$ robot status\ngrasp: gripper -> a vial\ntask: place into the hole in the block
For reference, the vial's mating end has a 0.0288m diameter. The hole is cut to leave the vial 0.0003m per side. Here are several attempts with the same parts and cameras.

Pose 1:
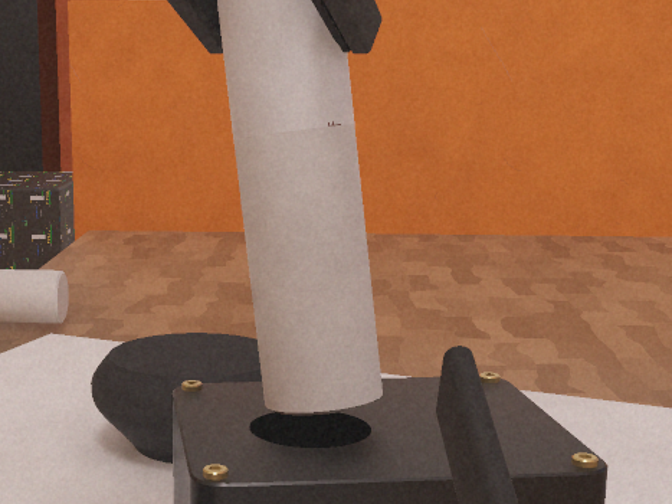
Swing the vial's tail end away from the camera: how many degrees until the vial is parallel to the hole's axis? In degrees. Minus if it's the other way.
-5.3

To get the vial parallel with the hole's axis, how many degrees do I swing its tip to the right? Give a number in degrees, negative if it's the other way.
-7.3

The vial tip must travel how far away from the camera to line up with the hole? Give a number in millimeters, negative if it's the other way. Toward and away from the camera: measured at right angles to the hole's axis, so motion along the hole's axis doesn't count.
-6.1

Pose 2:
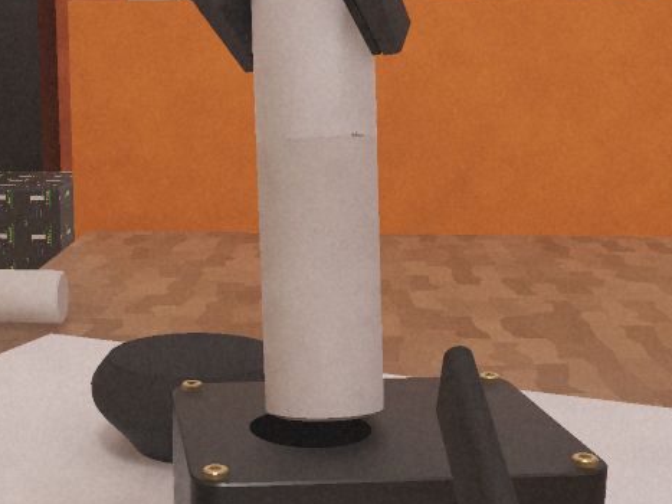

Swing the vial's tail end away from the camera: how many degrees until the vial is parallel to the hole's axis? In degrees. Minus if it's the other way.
-8.2

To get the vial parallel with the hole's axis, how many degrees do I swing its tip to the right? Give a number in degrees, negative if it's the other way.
-2.8

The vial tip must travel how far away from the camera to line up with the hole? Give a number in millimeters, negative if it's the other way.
-6.1

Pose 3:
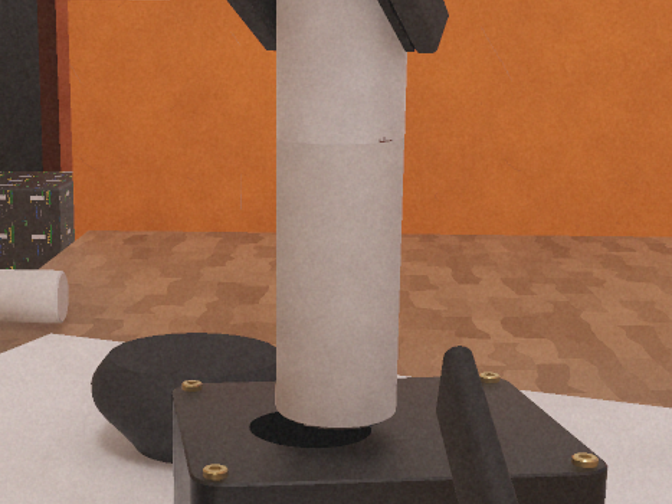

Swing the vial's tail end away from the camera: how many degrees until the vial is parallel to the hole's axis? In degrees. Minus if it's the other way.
2.7

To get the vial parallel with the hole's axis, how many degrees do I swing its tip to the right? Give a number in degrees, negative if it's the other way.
-0.4

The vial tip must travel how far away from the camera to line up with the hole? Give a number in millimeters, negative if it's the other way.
-2.6

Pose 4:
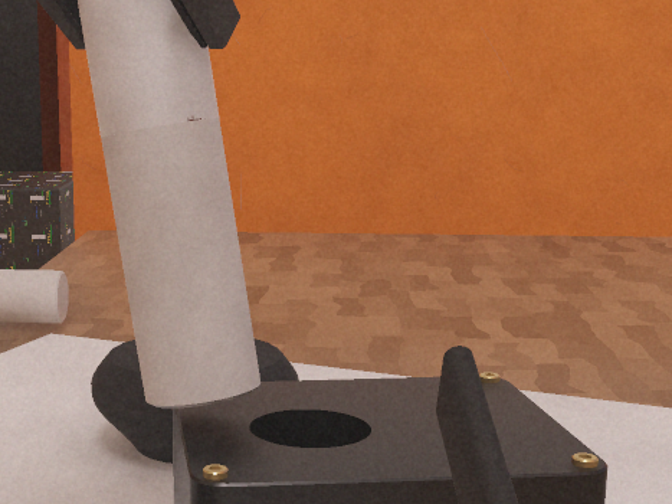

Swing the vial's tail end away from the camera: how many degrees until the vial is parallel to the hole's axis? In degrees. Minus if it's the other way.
-5.4

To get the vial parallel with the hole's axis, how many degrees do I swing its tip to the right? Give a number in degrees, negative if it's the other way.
-9.2

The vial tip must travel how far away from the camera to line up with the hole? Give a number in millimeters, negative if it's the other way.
-6.9

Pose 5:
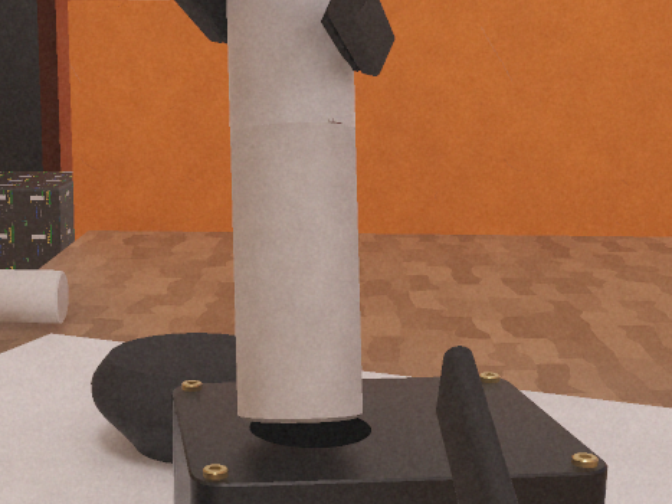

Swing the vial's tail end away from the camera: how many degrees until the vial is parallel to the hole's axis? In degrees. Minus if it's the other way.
-13.1

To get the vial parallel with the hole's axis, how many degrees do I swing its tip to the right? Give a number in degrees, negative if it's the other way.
-2.4

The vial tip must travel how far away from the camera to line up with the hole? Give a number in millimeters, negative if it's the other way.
10.9

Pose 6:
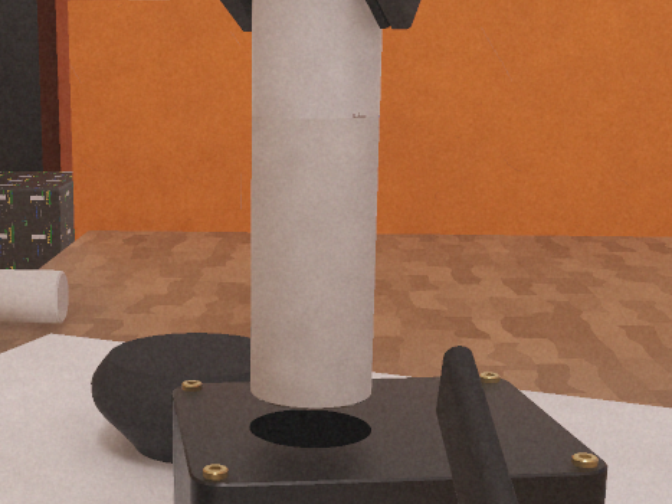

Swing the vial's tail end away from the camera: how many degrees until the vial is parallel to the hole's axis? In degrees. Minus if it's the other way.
0.0

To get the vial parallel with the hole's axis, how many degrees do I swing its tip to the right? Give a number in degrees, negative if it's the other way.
0.0

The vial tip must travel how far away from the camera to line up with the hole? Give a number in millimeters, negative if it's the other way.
0.0

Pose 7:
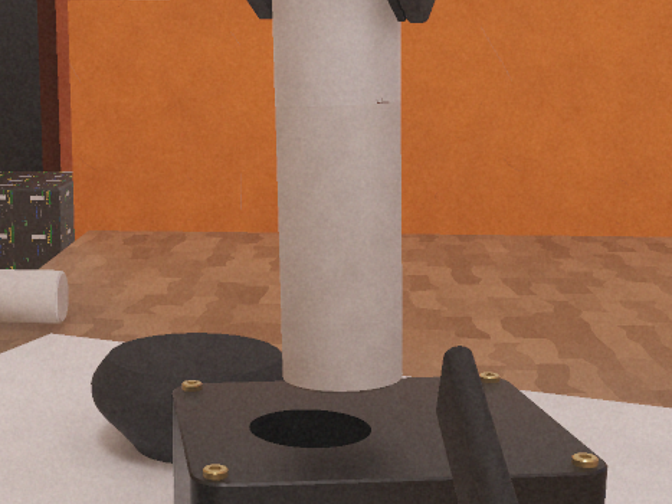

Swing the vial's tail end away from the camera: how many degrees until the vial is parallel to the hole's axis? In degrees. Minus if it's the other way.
-0.9

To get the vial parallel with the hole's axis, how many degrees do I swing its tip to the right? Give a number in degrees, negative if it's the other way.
-2.2

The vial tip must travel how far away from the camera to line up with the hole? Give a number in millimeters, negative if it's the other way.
-5.7
